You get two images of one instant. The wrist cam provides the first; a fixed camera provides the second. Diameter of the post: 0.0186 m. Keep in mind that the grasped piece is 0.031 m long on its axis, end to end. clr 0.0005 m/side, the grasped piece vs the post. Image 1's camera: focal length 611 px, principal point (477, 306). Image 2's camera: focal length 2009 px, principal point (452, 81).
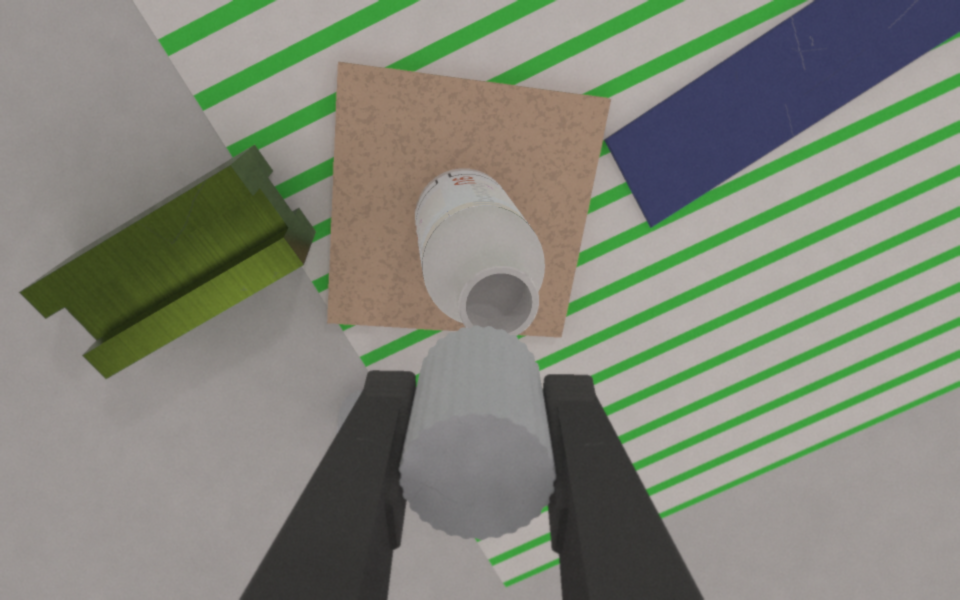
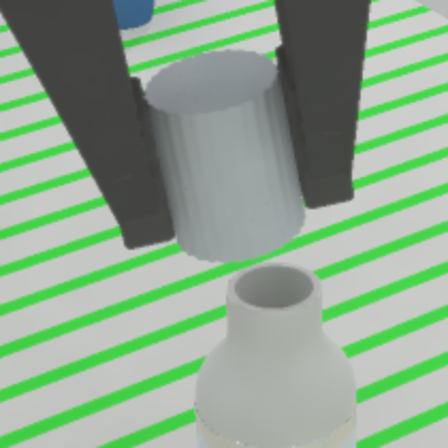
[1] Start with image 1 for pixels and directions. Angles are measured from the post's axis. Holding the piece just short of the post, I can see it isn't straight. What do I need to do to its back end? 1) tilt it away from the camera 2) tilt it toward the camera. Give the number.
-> 1
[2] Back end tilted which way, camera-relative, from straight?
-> Toward the camera.
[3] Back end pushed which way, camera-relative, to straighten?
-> Away from the camera.
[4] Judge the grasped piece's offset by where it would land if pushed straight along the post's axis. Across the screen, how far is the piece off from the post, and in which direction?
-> 9 mm to the left
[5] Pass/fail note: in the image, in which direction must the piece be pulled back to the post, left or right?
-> Right
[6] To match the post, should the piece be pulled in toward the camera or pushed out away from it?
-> Pulled in
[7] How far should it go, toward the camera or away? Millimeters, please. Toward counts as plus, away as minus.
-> +5 mm
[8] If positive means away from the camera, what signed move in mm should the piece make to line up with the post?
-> -5 mm
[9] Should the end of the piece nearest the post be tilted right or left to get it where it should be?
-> left
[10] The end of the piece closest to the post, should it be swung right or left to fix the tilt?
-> It should be swung left.
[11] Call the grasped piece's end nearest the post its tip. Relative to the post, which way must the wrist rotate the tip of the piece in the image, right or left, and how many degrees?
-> Left, 8 degrees
